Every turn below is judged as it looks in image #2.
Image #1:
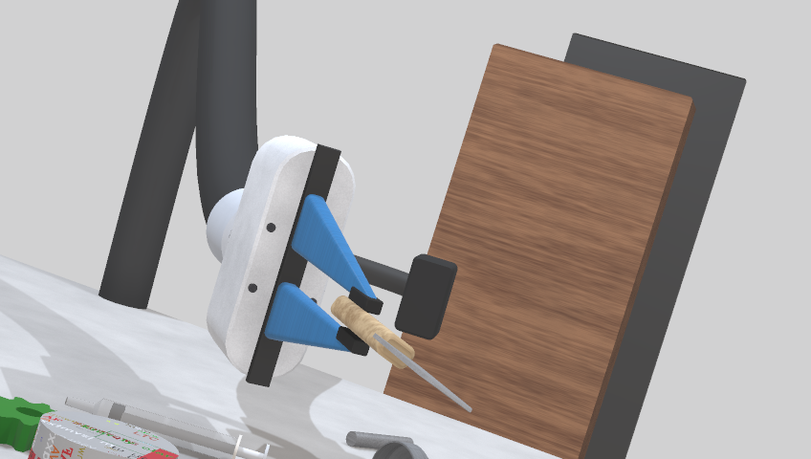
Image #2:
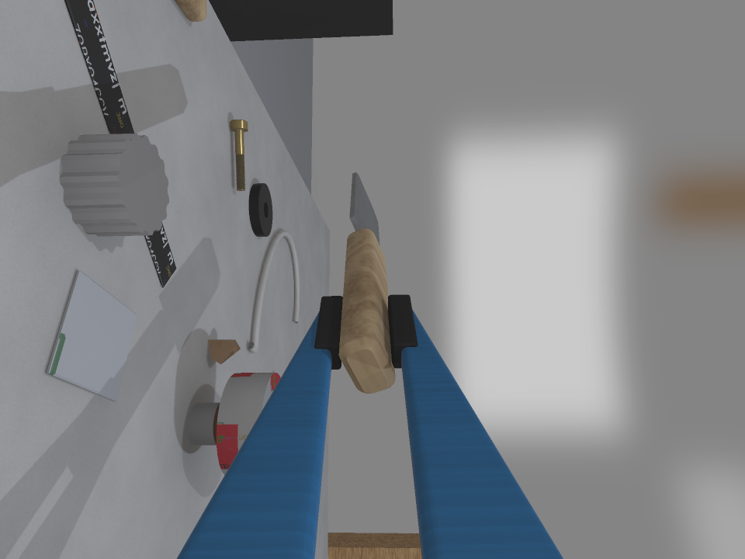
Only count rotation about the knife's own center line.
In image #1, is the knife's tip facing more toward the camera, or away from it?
toward

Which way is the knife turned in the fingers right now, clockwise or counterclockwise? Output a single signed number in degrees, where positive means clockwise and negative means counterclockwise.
-21

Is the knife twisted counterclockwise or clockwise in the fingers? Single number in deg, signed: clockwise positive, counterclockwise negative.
-21
